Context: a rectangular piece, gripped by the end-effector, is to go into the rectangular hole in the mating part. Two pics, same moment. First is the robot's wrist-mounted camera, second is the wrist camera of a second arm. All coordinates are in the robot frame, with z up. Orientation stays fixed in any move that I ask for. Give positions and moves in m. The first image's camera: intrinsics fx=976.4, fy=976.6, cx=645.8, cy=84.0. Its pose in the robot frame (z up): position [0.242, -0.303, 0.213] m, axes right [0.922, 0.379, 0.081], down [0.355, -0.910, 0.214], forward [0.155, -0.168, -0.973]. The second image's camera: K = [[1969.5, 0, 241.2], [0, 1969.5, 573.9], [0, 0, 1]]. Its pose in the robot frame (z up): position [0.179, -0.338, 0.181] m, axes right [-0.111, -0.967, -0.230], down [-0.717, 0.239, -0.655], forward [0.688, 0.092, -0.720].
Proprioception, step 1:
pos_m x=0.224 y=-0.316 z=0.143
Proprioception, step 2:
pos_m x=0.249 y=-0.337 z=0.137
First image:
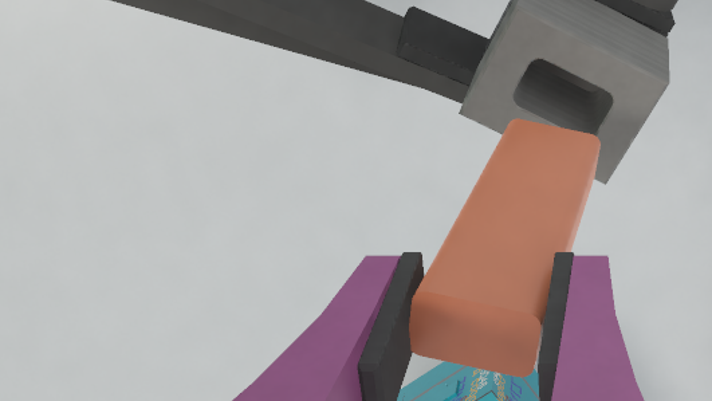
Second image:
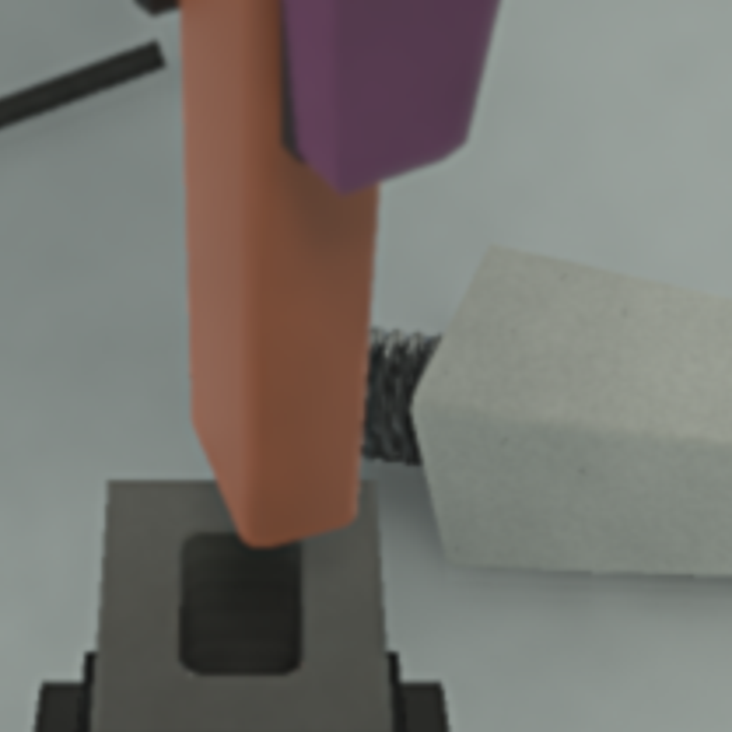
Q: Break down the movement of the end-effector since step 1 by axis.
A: x=0.025 y=-0.021 z=-0.006
